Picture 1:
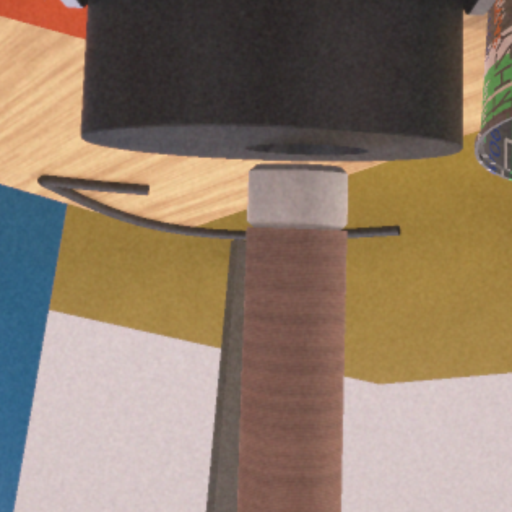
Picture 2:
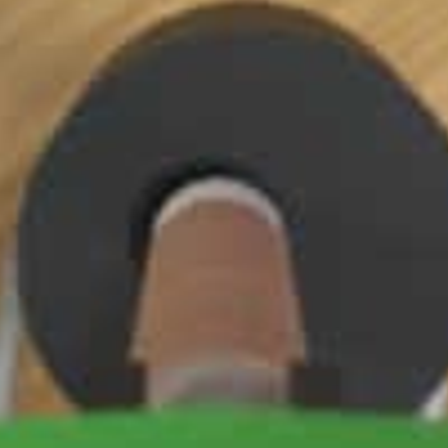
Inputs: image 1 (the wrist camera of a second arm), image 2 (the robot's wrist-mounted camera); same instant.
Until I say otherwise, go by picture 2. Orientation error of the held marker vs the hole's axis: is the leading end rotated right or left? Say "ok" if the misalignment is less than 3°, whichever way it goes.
ok
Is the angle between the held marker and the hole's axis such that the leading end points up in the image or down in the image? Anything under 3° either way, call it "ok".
ok
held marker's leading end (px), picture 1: (298, 166)
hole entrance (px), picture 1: (306, 149)
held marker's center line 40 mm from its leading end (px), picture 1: (290, 443)
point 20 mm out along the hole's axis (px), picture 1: (303, 285)
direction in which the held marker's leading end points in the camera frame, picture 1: [0.04, -0.99, 0.13]
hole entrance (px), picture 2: (208, 238)
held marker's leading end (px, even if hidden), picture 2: (218, 241)
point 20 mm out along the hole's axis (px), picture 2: (206, 285)
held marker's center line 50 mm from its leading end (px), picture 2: (218, 394)
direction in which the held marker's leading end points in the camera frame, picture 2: [0.01, 0.01, 1.00]
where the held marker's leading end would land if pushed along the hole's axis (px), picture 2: (218, 236)
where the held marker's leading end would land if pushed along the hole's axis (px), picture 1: (298, 149)
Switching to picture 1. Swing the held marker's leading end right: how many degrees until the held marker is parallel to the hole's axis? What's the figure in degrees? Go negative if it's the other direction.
0
